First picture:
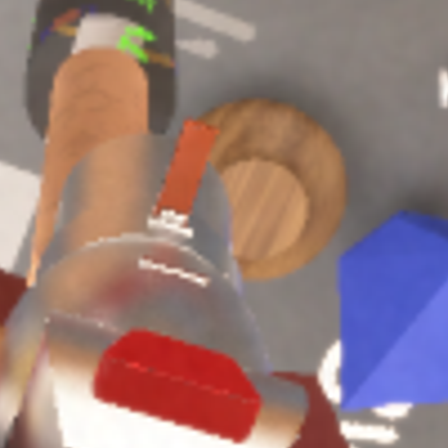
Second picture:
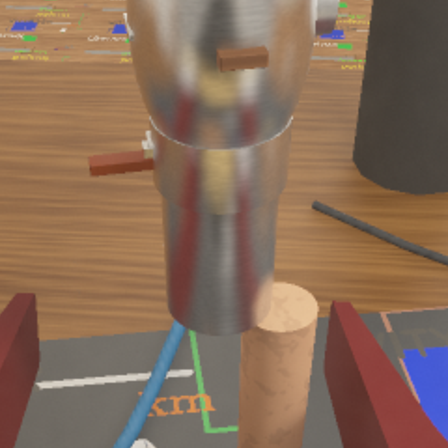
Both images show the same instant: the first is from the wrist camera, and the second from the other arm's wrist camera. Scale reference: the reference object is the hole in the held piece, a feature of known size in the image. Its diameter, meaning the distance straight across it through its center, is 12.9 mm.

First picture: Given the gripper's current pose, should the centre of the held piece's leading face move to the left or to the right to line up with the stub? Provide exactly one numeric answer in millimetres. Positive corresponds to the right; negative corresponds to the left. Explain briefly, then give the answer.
Leading end at (144,216), stub at (89,292)
Gap along the axis ≈ 0.4 mm
Pushed straight on, it lands at (144,215)
Its miss has a component of 52.9 px to the right
Scale that way ≈ 10.3 px/mm
Offset = 52.9 / 10.3 = 5.1 mm
Answer: -5.1
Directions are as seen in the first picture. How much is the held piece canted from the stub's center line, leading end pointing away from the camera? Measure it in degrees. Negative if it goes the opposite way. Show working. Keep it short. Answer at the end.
Leading end at (144,216)
50 mm back along its center line: (128,424)
If it were straight, that would be at (144,432)
The difference has a component of 7.9 px nearer to the camera
At about 11.89 px/mm, that's 7.9 / 11.89 = 0.7 mm
Its back end leans asin(0.7 / 50) = 1° that way, so its leading end points further from the camera
Answer: 1
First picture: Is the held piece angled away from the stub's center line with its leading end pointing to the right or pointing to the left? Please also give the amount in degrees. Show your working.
Leading end at (144,216)
50 mm back along its center line: (128,424)
If it were straight, that would be at (144,432)
The difference has a component of 16.5 px to the left
At about 13.05 px/mm, that's 16.5 / 13.05 = 1.3 mm
Its back end leans asin(1.3 / 50) = 1° that way, so its leading end points to the right
Answer: 1° right
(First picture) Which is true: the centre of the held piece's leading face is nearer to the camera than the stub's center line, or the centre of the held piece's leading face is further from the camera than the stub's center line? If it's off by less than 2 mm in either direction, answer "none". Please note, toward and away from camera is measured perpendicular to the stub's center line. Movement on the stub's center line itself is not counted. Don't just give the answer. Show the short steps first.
The first picture: leading end at (144,216), stub at (89,292)
The second picture: leading end at (219,300), stub at (280,306)
Let g be the gap along the axis, d the offset away from the first picture's camera, and s the offset to the right in the first picture
s ≈ 5.1 mm
In the first picture it looks -7.6 mm out along the axis: 0.36 g + 0.93 d - 0.03 s = -7.6
In the second picture it looks 0.2 mm out along the axis: 0.76 g + 0.35 d + 0.55 s = 0.2
Solving: g = 0.3 mm, d = -8.1 mm
Answer: Nearer
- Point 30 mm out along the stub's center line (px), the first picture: (81,418)
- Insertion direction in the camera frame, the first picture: [-0.01, -0.45, 0.89]
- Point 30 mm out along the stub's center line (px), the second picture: (293,134)
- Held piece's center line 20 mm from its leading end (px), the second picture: (220,194)
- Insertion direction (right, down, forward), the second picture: [0.01, 0.72, 0.70]
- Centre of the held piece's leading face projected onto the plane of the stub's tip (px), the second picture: (219,302)
